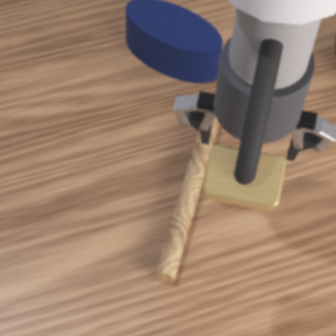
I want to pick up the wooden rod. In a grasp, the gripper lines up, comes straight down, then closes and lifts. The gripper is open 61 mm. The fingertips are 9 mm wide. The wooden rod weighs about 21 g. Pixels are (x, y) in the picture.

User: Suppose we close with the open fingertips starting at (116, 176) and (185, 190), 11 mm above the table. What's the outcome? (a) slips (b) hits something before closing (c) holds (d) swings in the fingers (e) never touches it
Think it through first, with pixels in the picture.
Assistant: Way in: a finger hits the wooden rod at (189, 193).
Answer: b
